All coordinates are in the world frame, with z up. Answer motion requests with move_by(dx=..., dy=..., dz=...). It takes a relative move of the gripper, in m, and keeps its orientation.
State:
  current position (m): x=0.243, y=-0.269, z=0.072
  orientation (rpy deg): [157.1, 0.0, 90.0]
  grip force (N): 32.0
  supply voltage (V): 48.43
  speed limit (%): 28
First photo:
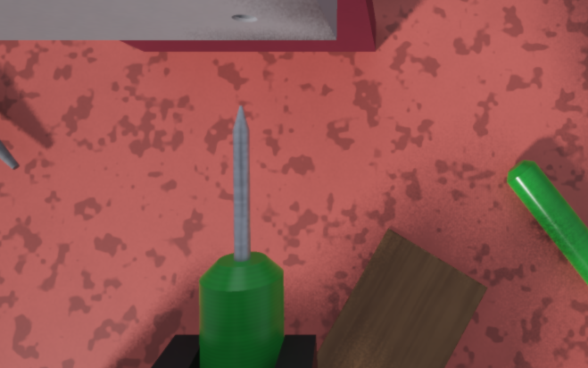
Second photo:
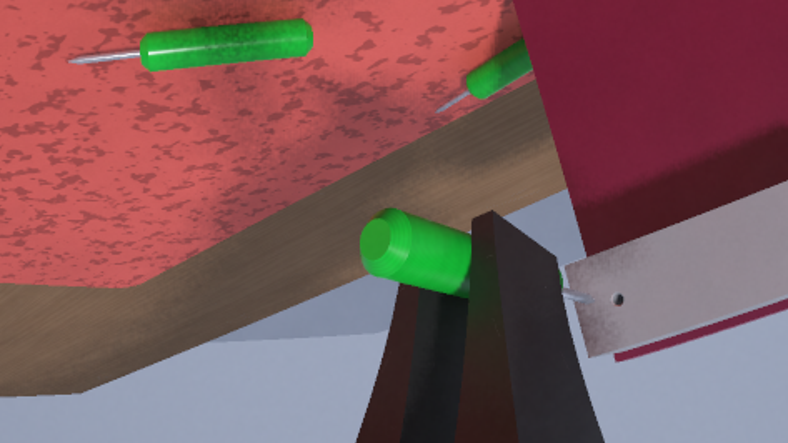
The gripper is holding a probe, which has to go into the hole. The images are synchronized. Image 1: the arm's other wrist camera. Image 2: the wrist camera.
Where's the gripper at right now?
x=0.243, y=-0.269, z=0.072

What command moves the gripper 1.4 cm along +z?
move_by(dx=0.000, dy=0.000, dz=0.014)
